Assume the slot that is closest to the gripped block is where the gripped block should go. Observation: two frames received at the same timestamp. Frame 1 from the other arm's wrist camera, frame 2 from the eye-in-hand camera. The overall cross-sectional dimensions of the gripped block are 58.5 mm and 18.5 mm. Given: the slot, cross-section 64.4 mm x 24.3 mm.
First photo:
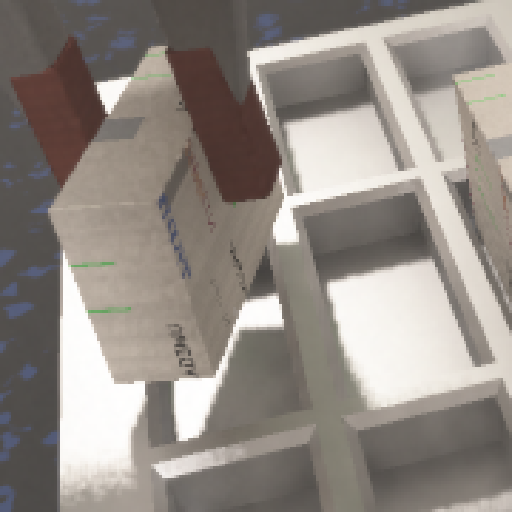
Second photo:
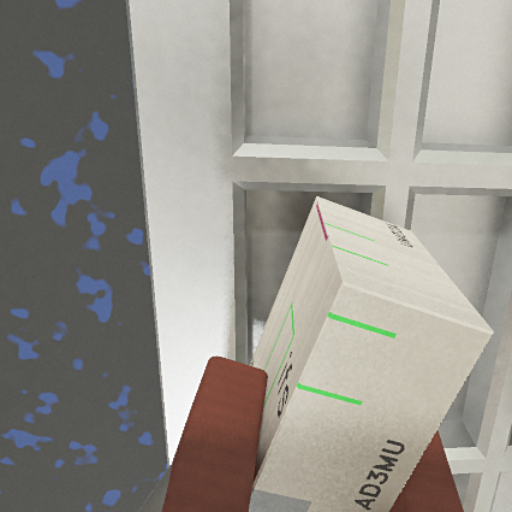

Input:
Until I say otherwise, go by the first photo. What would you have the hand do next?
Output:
Twist the gripped block 19 deg counterclockwise, as seen from its tail end. Move the gripped block 0.27 cm toward the camera. Then slide it straight in.
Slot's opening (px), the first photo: (215, 317)
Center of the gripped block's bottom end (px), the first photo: (206, 284)
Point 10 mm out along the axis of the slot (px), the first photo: (203, 274)
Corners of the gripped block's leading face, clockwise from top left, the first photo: (199, 205), (285, 198), (215, 379), (114, 385)
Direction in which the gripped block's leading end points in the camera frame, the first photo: [0.15, 0.81, 0.56]
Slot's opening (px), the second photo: (303, 343)
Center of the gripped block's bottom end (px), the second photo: (305, 348)
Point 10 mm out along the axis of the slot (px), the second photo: (307, 372)
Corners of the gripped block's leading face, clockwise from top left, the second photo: (316, 195), (410, 230), (297, 468), (215, 449)
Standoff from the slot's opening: 0.60 cm
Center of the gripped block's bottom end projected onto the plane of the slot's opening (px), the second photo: (303, 332)
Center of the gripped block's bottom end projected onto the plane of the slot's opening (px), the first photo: (213, 309)

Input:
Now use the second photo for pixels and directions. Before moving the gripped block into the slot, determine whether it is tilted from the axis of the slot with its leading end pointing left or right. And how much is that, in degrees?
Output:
Right, 1 deg
